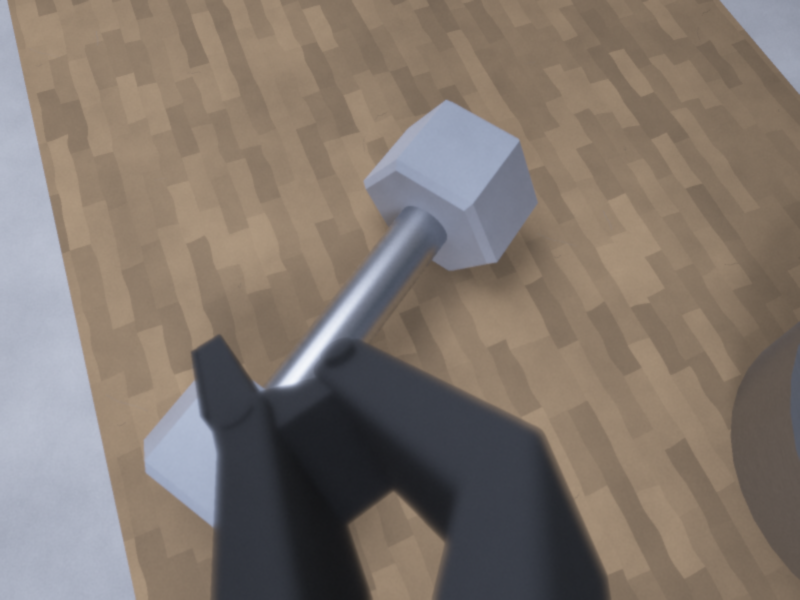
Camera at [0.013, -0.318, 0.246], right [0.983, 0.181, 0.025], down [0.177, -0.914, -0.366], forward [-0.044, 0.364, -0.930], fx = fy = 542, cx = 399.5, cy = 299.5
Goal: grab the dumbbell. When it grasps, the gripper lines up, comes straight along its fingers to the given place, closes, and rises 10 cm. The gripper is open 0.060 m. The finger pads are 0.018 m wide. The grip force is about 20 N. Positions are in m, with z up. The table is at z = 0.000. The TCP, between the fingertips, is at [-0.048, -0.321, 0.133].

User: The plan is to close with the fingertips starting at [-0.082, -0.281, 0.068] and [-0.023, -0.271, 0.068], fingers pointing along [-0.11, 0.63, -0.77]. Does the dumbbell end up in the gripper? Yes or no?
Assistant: No
